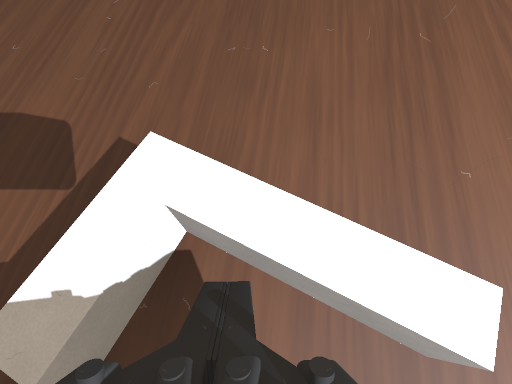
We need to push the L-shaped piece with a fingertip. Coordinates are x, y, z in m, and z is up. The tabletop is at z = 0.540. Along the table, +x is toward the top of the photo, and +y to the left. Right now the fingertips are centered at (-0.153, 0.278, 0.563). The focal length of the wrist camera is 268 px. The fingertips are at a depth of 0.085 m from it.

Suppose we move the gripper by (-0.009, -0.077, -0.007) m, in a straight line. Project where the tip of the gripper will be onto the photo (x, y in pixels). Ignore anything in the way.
(466, 337)

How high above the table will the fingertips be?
0.016 m

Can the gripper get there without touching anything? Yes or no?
No
